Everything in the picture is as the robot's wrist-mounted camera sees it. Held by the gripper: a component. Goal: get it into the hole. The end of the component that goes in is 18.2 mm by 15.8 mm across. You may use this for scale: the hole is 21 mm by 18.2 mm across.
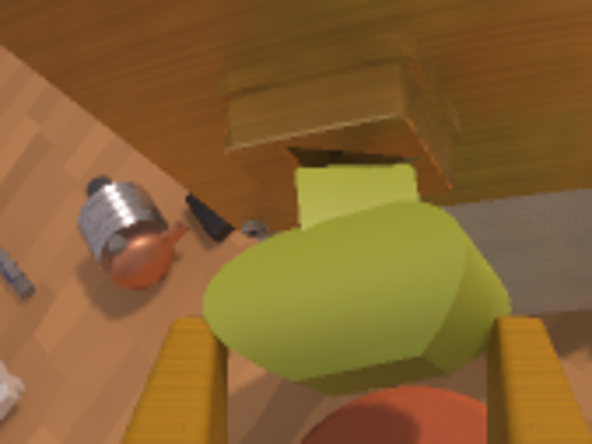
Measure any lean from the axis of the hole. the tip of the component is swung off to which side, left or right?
left

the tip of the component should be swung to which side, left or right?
right

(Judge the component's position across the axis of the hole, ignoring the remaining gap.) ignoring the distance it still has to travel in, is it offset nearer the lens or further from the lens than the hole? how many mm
nearer the lens, 7.2 mm

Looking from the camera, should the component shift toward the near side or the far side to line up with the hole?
Far side

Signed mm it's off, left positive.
-1.3 mm
